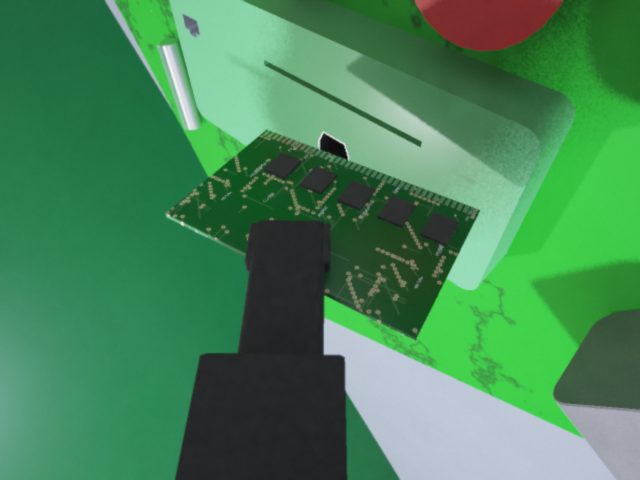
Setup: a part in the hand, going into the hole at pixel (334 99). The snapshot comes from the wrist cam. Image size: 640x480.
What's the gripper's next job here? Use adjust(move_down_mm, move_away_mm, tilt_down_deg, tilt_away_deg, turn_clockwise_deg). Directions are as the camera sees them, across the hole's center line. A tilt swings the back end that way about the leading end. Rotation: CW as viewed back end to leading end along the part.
adjust(-26.6, 18.8, -7, 11, 0)
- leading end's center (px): [364, 167]
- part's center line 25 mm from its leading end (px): [328, 210]
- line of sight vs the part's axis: 43 degrees
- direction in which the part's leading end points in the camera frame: [0.51, -0.63, 0.59]
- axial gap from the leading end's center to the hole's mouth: 20 mm
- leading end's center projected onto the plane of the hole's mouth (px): [400, 140]
